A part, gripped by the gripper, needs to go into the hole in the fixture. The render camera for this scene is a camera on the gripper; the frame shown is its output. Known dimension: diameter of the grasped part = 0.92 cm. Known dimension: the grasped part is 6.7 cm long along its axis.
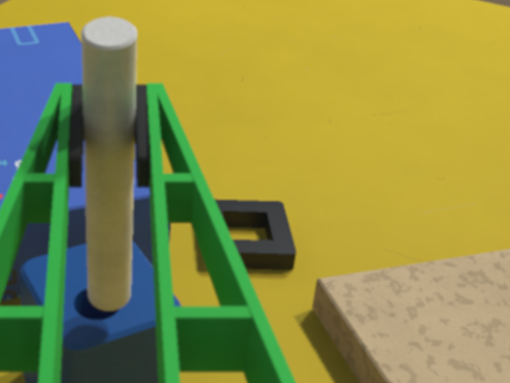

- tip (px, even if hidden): (109, 294)
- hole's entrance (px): (97, 303)
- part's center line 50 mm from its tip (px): (109, 113)
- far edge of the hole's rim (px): (97, 287)
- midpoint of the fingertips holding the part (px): (109, 98)
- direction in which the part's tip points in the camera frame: [0.00, 0.79, 0.61]
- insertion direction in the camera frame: [-0.02, 0.88, 0.47]
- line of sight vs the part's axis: 37.9°
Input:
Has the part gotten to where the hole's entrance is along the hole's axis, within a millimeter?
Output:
no
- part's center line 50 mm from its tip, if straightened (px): (115, 85)
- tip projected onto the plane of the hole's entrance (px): (108, 321)
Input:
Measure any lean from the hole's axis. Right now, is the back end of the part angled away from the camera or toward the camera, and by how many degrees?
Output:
Toward the camera, 9.9 degrees
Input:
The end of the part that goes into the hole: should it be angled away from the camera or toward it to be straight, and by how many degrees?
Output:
Toward the camera, 9.9°
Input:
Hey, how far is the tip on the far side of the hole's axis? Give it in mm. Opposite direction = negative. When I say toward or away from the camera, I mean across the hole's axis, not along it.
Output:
-5
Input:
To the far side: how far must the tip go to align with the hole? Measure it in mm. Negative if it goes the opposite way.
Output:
+5
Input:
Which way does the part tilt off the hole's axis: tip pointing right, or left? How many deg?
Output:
right, 1.1°
